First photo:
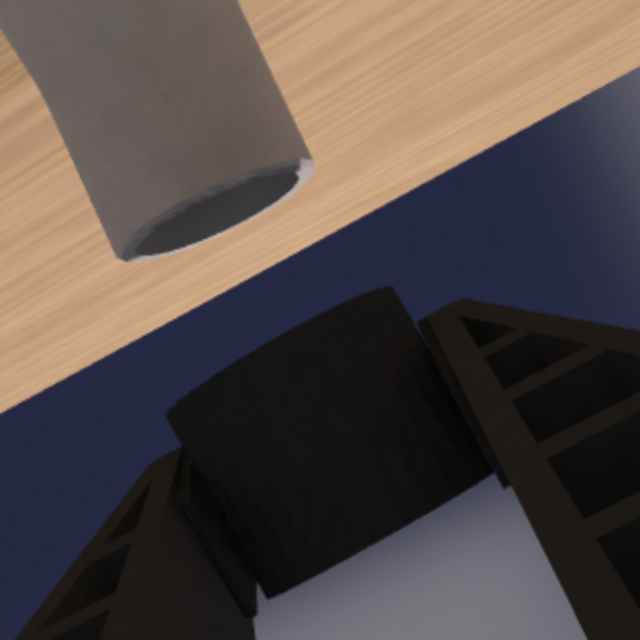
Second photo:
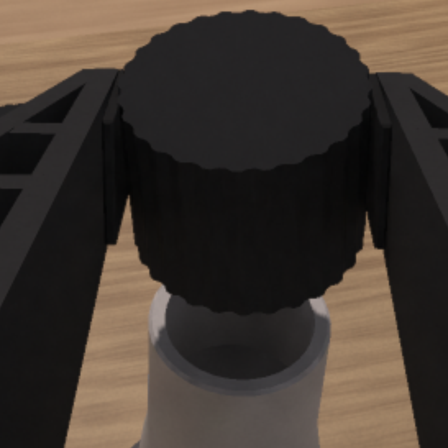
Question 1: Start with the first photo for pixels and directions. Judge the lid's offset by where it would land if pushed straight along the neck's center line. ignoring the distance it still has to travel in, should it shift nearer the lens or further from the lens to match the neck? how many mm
nearer the lens, 0.9 mm
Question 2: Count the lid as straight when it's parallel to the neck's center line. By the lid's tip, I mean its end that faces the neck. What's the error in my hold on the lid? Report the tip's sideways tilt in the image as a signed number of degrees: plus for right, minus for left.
-5°
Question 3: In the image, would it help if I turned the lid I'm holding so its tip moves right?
Yes
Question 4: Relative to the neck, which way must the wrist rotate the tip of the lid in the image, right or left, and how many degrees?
Right, 5 degrees
